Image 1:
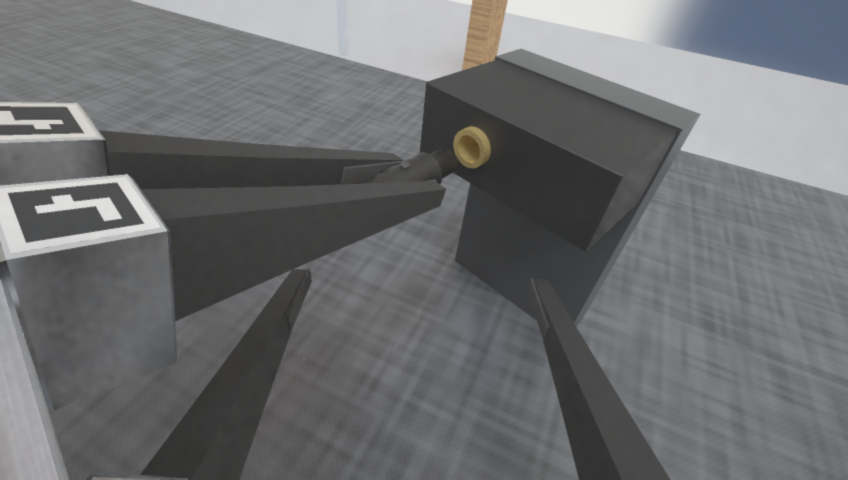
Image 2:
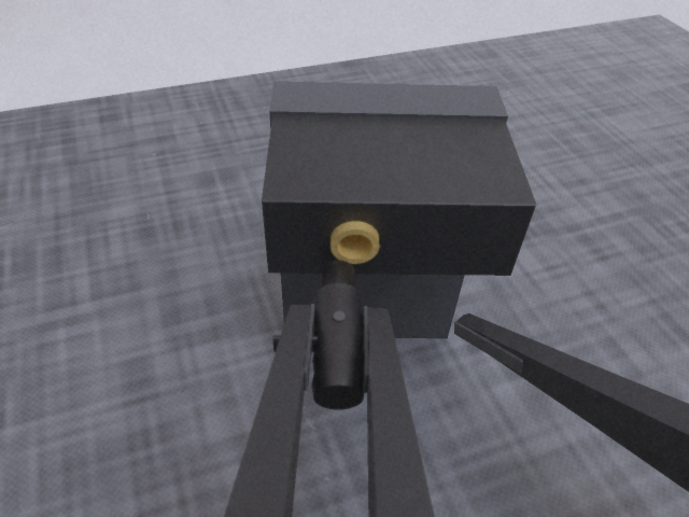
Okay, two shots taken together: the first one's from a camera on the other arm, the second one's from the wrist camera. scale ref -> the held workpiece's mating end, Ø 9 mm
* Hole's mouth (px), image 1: (468, 149)
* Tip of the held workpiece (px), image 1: (448, 160)
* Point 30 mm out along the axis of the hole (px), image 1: (402, 181)
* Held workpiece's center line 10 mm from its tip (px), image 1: (427, 171)
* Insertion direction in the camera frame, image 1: [0.70, -0.44, 0.57]
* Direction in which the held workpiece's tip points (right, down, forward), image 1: [0.70, -0.46, 0.54]
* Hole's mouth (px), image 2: (355, 247)
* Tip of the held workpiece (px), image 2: (338, 270)
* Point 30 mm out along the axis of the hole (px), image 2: (358, 337)
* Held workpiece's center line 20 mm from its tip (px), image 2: (338, 332)
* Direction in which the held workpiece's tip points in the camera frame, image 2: [-0.01, -0.75, 0.67]
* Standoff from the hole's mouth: 4.3 mm
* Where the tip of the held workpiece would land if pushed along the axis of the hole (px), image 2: (338, 259)
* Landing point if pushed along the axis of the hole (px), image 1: (456, 156)
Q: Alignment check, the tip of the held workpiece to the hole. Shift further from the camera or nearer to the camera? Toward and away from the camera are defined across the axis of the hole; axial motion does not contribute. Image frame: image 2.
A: Nearer
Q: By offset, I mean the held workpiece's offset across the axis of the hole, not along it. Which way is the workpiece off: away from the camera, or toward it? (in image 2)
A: away
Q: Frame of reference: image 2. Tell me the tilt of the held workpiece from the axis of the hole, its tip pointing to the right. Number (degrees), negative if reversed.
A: 0
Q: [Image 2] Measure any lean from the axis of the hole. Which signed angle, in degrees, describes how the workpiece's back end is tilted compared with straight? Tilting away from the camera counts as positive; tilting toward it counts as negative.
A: +2°
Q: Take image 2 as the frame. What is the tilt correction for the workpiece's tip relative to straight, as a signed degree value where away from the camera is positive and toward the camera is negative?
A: +2°
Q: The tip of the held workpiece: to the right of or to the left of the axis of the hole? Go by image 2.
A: Left
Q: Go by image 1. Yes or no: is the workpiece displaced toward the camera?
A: No
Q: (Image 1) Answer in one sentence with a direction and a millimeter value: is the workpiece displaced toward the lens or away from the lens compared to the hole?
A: It is displaced 6.5 mm away from the lens.
